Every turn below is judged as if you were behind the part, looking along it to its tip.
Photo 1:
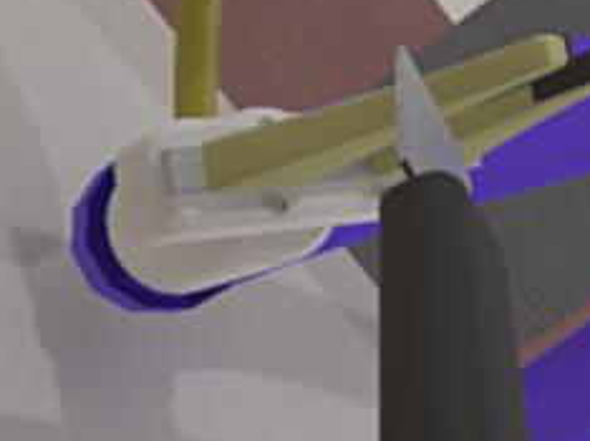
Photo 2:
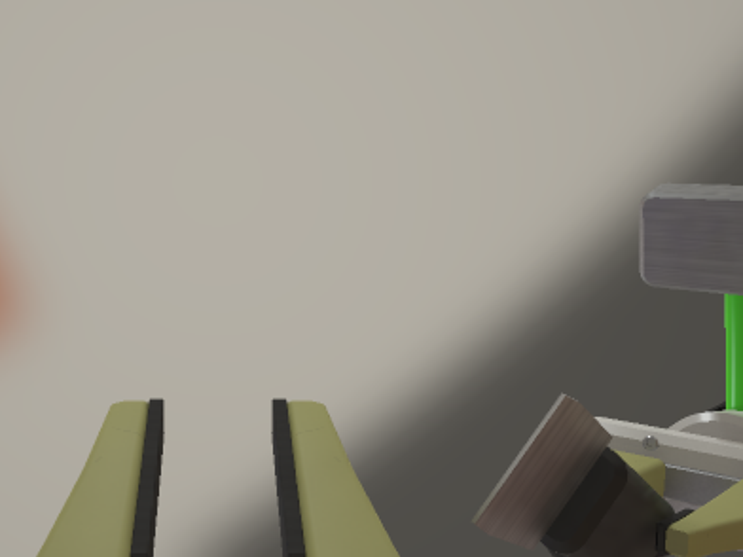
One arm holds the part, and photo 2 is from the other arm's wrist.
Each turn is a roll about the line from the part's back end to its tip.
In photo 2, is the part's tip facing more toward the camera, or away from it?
toward
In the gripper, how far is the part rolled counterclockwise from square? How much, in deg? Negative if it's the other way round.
25
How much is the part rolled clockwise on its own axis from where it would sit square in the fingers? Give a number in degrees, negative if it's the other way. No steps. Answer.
-25
